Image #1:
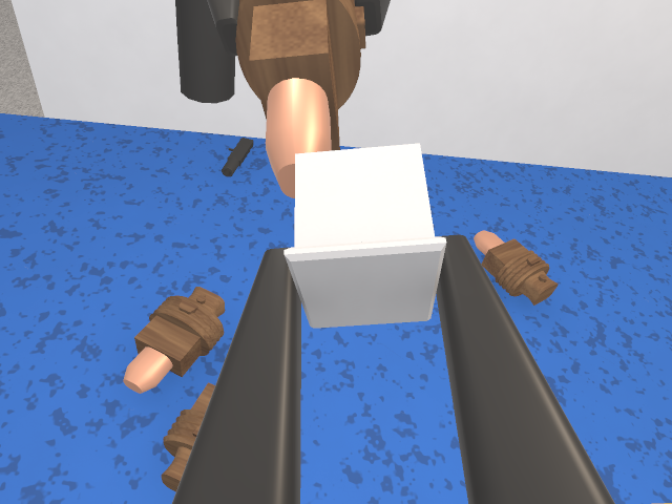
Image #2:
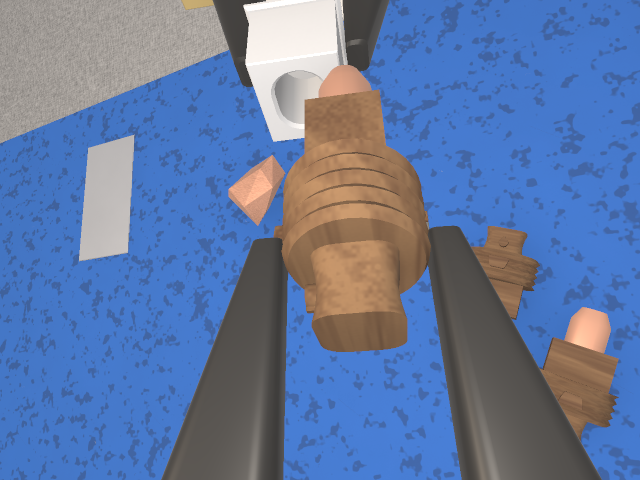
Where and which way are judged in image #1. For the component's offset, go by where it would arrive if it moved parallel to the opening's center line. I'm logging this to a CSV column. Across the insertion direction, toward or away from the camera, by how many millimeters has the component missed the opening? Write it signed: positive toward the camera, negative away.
4
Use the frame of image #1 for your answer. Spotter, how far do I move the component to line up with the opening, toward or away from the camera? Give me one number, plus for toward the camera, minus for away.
-4 mm
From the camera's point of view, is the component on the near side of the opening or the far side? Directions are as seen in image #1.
The near side.
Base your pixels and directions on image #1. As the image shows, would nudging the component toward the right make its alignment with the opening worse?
No
